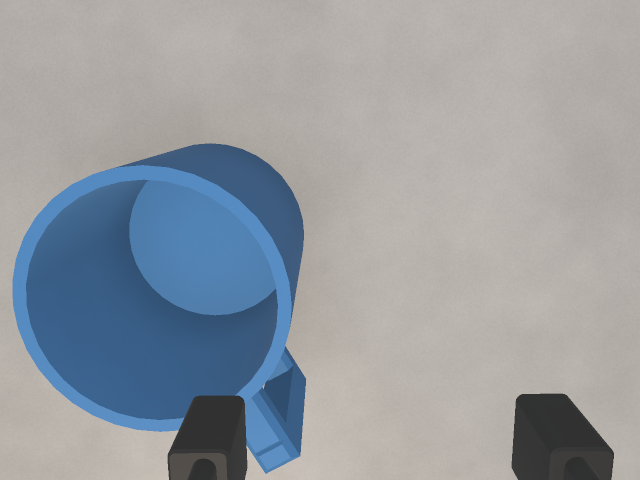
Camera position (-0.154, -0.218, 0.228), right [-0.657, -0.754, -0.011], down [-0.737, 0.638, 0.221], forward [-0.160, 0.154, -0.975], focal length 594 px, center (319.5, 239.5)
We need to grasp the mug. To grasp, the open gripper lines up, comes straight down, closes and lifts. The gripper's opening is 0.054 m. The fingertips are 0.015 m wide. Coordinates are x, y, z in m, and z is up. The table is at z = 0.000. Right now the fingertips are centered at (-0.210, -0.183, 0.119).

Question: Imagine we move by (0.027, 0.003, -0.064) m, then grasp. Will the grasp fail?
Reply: No
